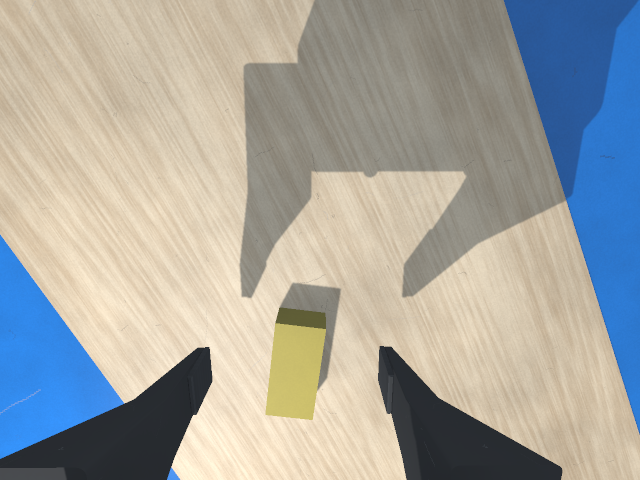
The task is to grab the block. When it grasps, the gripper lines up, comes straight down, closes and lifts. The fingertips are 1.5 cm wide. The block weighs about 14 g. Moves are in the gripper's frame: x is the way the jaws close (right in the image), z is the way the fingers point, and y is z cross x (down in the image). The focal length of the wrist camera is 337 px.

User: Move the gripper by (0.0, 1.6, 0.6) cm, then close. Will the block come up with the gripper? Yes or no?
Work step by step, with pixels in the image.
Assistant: Open fingertips: (219, 389) and (374, 388)
Their height above the table: 2.3 cm
Way in: clear.
Between the pads: nothing. They close 0.7 cm short of it.
Answer: No

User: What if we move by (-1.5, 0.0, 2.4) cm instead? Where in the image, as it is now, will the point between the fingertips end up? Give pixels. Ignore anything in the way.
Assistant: (265, 332)

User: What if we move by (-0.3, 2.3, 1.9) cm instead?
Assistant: (292, 382)

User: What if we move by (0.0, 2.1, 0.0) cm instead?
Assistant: (296, 409)

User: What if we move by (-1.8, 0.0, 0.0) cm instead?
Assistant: (248, 363)

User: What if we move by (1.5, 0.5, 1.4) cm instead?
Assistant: (330, 354)

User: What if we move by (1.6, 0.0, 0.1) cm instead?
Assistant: (335, 361)
